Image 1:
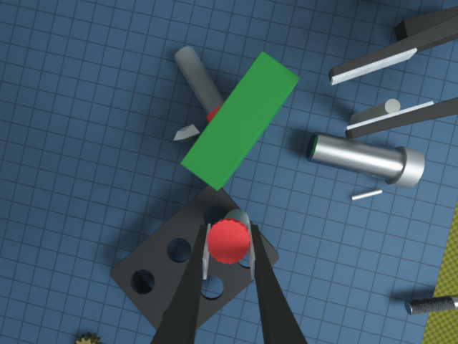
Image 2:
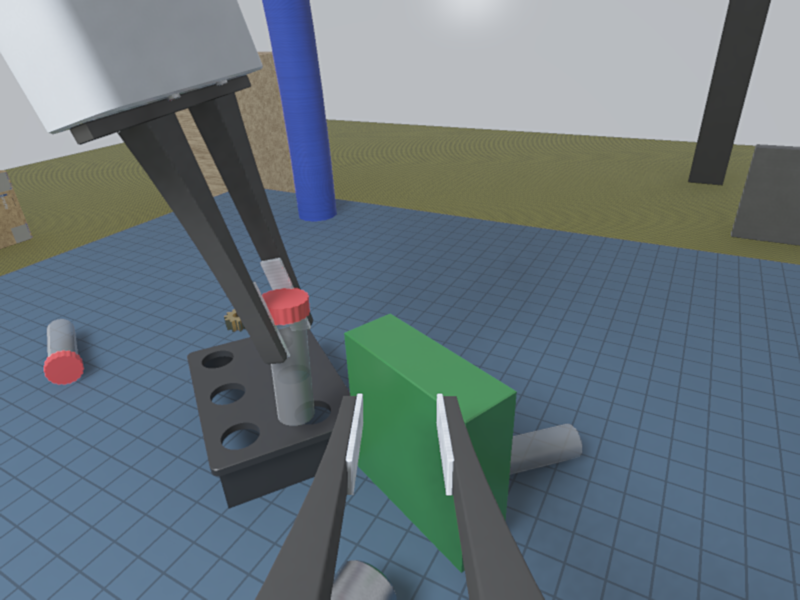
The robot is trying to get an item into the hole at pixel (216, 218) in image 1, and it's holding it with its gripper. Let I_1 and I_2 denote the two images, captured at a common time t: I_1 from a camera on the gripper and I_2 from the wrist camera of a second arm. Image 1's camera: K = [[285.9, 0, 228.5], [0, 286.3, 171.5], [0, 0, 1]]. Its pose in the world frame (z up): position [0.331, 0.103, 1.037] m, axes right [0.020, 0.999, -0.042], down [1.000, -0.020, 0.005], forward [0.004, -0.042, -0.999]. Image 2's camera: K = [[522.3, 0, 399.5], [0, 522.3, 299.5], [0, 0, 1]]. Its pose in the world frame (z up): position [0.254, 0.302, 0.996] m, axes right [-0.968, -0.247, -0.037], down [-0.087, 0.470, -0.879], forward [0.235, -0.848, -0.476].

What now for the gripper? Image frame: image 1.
Swing the item's back end 3 deg to the right, pivoting on its tip. Shift the item 19 mm to the left. Then push it straight in.
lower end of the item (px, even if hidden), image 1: [237, 221]
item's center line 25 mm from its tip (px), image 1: [234, 226]
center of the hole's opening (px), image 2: [312, 412]
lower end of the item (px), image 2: [296, 415]
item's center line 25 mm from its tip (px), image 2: [292, 377]
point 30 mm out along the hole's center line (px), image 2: [306, 371]
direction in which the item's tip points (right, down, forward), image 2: [0.01, 0.90, 0.43]
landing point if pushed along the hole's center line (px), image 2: [299, 433]
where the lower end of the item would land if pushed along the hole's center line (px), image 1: [237, 218]
